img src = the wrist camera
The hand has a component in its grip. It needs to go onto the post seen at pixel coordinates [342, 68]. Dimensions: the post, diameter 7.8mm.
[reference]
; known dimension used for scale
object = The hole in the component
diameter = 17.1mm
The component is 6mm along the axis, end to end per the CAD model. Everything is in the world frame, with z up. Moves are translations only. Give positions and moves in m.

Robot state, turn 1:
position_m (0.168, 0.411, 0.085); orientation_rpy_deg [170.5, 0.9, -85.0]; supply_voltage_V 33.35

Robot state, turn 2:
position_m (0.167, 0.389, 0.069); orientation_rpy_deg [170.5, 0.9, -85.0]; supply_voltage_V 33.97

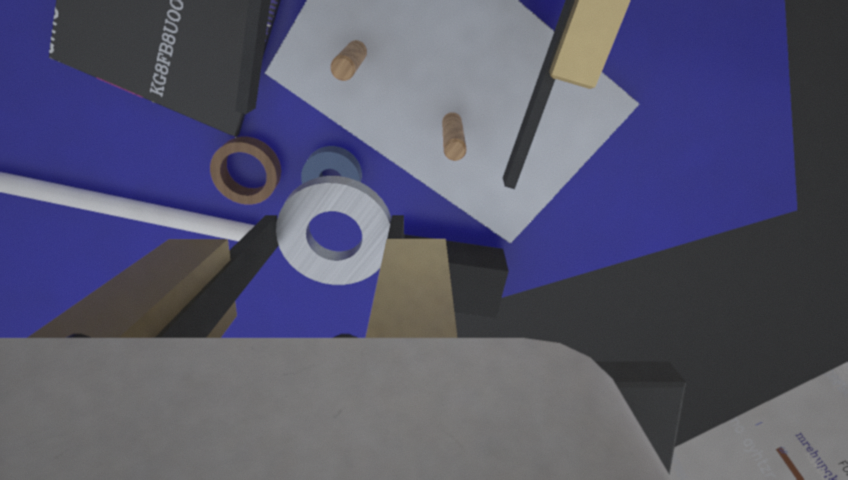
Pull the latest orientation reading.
[170.5, 0.9, -85.0]
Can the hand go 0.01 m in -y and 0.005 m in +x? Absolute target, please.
(0.172, 0.379, 0.069)
